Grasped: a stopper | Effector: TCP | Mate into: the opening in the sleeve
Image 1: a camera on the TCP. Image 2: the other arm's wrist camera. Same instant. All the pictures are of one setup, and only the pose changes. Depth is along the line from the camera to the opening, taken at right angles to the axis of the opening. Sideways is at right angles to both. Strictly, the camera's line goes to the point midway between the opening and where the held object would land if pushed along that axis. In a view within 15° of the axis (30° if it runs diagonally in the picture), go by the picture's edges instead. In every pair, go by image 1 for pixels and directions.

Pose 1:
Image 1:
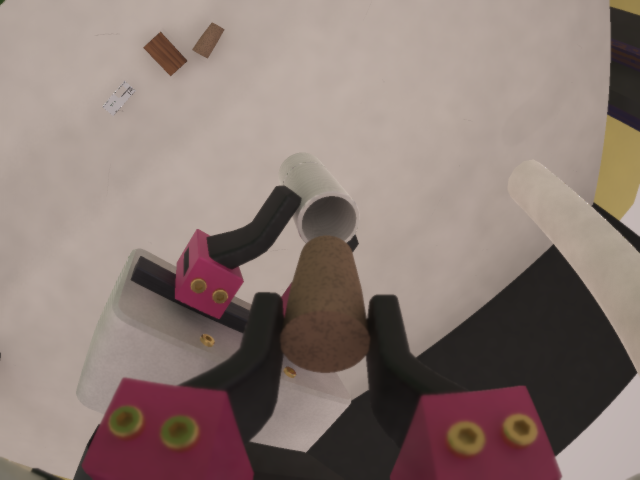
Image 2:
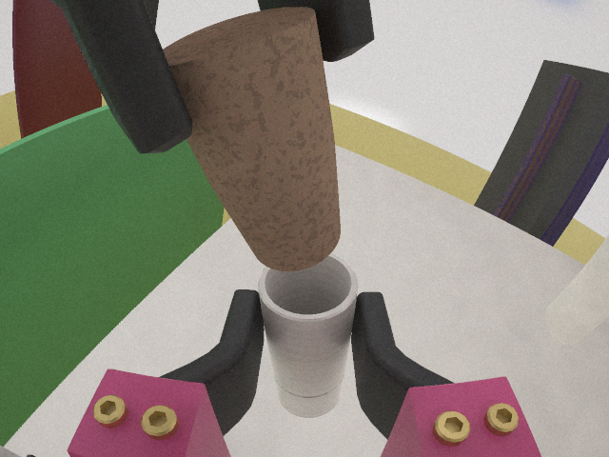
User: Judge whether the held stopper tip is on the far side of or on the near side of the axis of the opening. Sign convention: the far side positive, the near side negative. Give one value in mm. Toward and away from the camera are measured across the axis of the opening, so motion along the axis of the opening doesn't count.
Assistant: 0.7

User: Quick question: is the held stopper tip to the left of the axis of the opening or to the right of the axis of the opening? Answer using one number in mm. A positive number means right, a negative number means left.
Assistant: -6.1

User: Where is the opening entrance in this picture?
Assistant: (329, 222)

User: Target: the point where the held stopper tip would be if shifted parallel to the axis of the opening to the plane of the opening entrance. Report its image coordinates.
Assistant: (314, 232)

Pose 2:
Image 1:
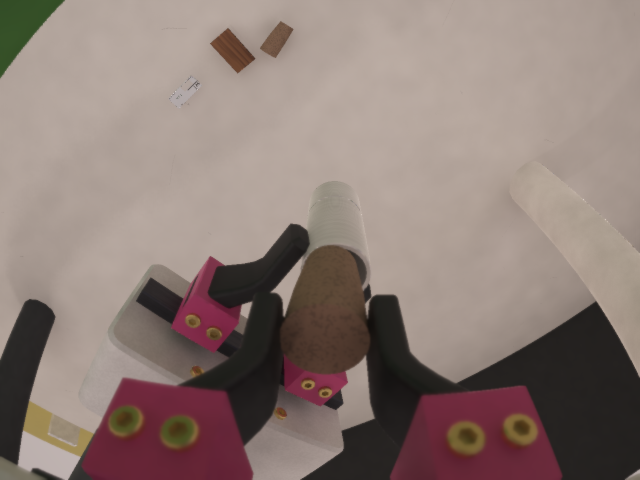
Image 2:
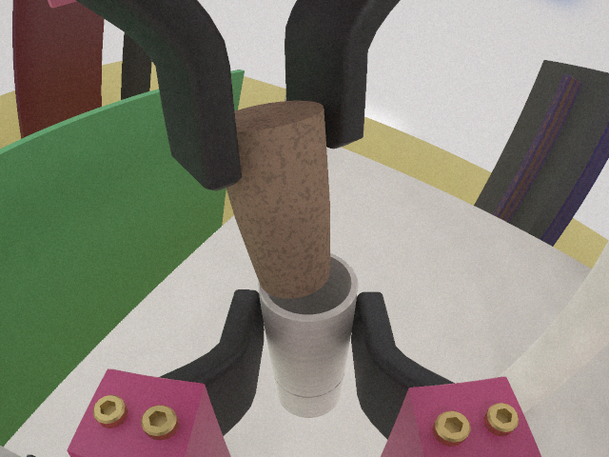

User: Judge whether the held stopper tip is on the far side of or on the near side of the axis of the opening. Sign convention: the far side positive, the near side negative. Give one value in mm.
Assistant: -2.8

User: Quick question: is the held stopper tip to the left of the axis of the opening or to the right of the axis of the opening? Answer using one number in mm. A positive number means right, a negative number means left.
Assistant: -1.6

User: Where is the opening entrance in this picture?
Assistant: (336, 274)

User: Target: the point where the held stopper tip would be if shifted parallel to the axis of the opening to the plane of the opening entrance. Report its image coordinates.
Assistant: (330, 266)

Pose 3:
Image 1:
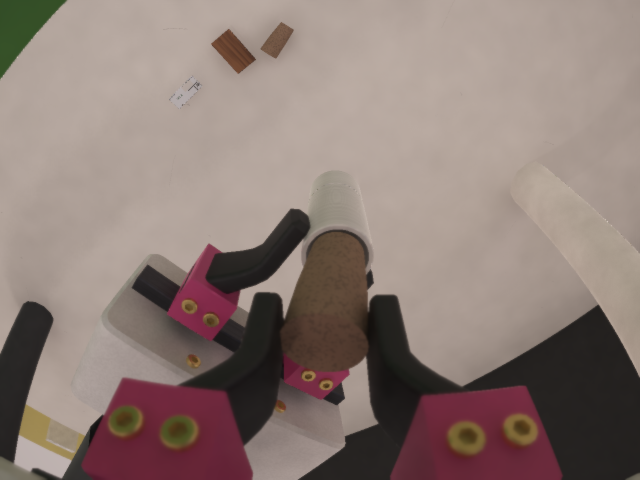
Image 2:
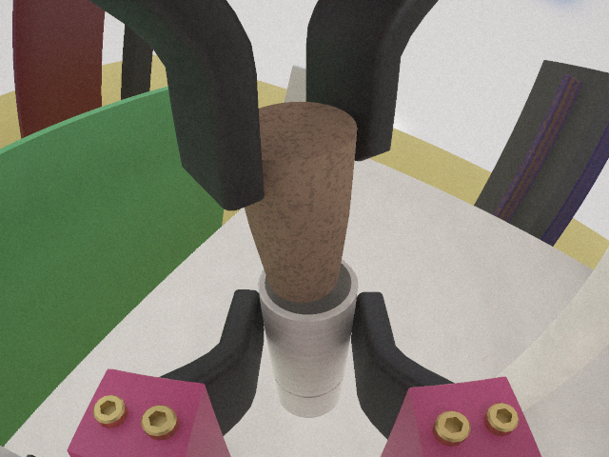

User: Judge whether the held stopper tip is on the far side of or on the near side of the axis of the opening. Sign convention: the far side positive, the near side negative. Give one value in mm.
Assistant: -1.7

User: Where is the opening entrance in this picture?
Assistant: (337, 257)

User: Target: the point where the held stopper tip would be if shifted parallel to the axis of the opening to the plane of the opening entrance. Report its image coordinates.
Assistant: (337, 252)

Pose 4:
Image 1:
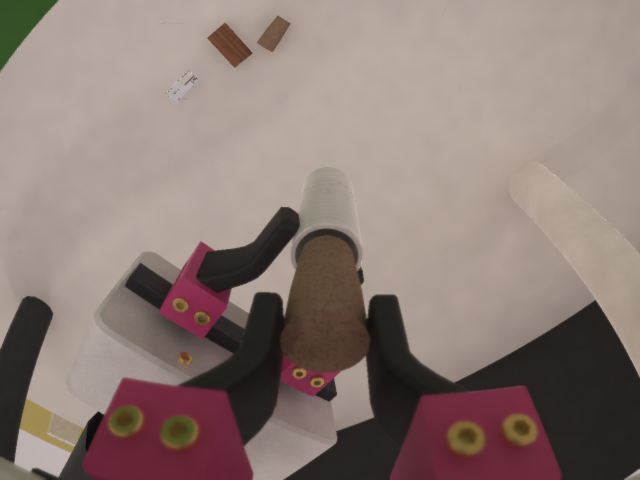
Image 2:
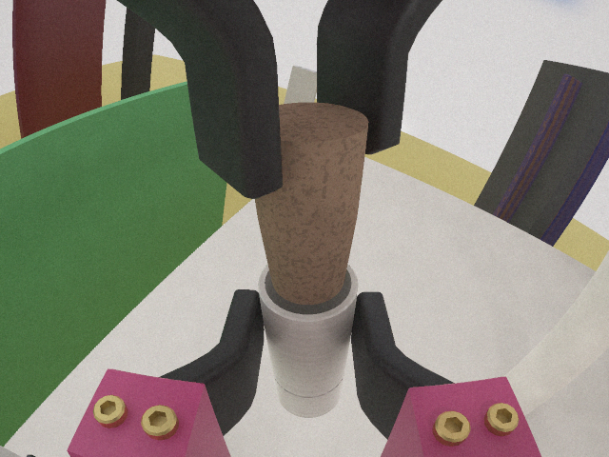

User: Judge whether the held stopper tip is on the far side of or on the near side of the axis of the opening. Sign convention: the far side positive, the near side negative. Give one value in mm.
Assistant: 0.0

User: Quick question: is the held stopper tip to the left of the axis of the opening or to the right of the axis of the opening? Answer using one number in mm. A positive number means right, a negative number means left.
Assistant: 0.0

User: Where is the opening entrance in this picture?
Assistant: (326, 256)

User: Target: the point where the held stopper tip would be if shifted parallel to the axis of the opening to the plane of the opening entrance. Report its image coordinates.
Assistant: (326, 256)

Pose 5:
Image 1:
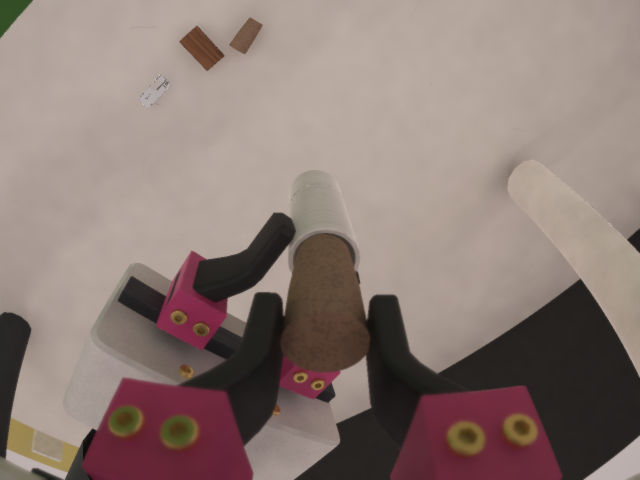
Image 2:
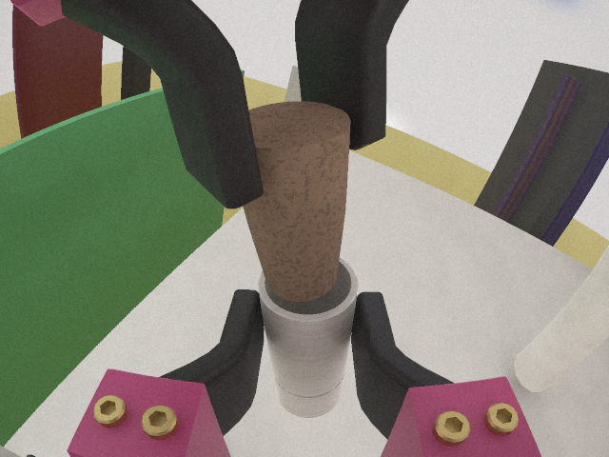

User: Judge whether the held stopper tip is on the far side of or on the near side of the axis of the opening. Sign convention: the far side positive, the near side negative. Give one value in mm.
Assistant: -2.0

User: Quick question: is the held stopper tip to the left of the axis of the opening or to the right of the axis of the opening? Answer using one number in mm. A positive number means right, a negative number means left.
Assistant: -0.1

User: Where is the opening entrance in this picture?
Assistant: (324, 260)

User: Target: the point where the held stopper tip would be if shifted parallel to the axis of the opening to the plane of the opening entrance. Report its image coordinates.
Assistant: (323, 255)

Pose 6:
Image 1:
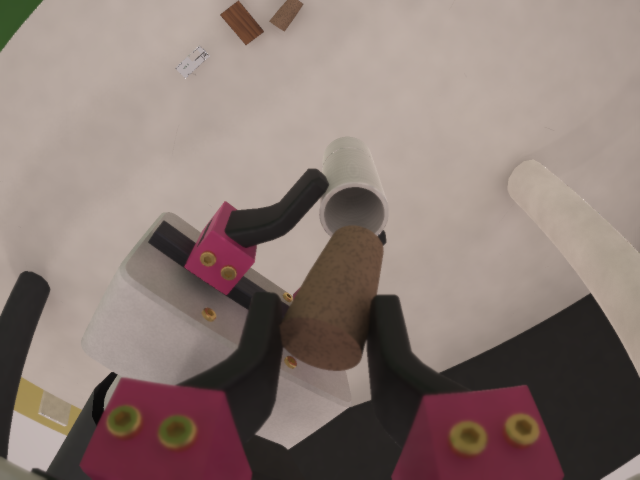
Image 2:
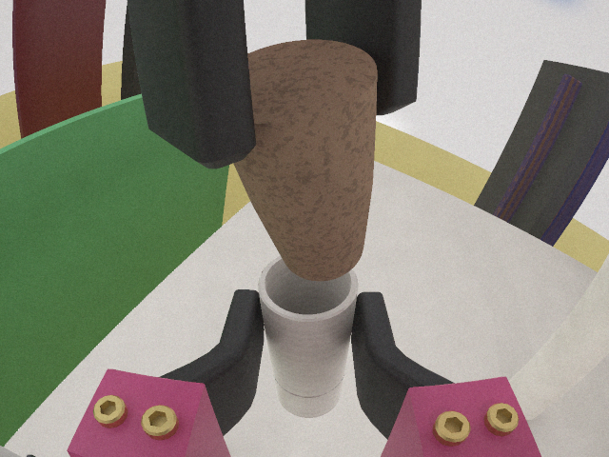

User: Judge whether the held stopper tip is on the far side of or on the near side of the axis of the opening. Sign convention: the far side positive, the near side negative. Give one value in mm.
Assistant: 3.9

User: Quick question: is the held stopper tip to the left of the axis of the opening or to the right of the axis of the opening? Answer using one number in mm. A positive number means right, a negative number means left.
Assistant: -0.5

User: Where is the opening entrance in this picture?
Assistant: (354, 215)

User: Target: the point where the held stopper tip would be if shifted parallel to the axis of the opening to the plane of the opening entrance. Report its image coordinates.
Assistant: (354, 226)
